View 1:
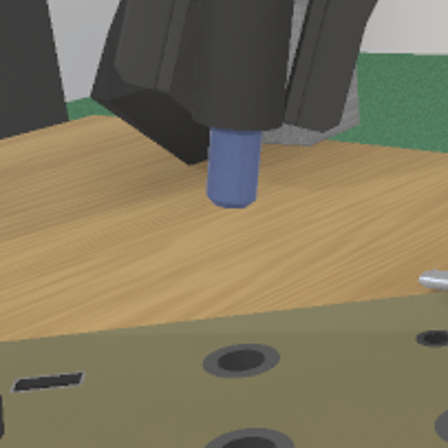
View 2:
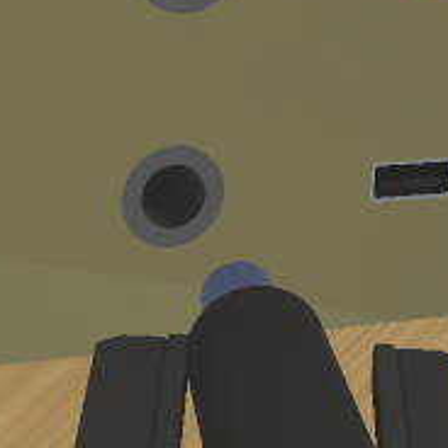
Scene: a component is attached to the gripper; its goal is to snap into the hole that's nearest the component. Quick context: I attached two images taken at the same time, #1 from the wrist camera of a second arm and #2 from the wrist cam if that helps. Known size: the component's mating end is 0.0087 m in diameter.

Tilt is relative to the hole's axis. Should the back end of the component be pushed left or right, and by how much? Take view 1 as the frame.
Left, 11°

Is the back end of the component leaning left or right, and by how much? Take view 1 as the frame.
Right, 11°

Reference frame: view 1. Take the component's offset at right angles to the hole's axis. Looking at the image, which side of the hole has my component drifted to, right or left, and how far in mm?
Right, 1.4 mm

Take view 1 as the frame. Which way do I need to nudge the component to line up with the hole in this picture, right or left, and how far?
Left, 1.4 mm

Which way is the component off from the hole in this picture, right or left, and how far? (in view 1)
Right, 1.4 mm
